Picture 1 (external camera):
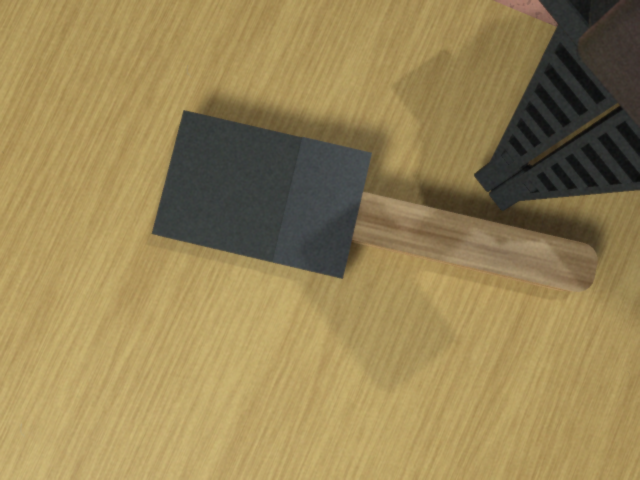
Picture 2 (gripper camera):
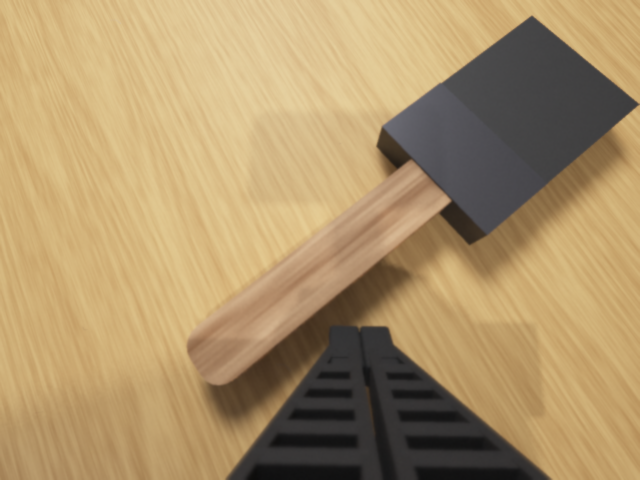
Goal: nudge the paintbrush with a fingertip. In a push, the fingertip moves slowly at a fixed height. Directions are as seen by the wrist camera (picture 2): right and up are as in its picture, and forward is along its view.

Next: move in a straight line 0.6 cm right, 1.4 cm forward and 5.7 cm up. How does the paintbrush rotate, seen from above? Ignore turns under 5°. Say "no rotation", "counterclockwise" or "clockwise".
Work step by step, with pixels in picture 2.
The push goes from (358, 335) to (370, 156).
In picture 2, it goes mostly up.
The center of mass is at (439, 176).
The push's line passes left of the center of mass.
Pushing up, left of the center of mass, turns it clockwise.
Answer: clockwise
